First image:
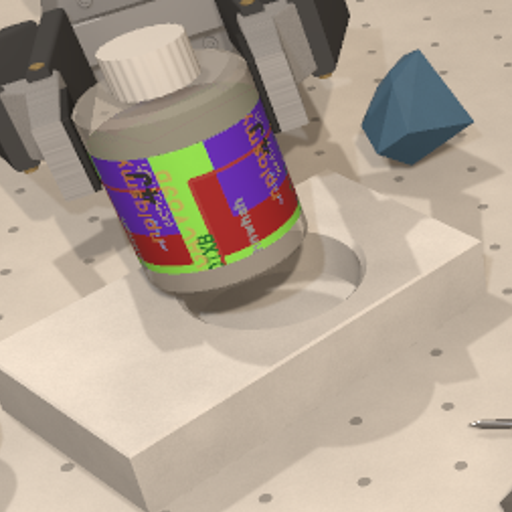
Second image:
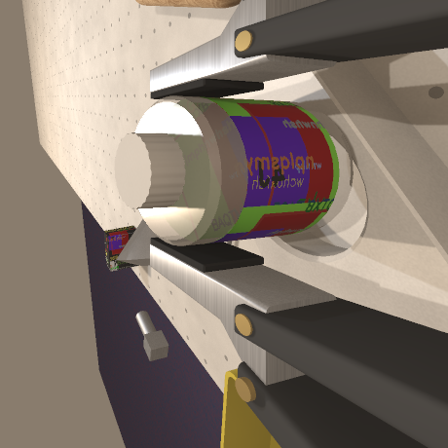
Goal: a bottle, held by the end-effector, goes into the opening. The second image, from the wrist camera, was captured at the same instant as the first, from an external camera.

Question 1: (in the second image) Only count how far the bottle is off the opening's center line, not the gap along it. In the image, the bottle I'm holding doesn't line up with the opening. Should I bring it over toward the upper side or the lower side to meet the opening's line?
lower
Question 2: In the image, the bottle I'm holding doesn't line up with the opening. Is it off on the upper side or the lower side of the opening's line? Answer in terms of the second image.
upper
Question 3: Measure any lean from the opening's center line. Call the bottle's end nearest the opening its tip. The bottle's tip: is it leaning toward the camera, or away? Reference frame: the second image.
away
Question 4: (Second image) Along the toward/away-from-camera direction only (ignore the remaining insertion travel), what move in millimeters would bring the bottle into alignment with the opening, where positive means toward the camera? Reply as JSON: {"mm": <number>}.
{"mm": -7.3}
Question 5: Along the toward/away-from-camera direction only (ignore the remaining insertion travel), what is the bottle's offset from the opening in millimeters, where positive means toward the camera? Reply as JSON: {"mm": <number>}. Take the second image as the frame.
{"mm": 7.3}
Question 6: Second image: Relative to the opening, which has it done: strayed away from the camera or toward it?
toward
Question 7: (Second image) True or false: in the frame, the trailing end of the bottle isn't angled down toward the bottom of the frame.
True
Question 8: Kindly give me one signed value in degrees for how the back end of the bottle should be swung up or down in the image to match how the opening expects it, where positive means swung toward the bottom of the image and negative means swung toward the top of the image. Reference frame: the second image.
+6°
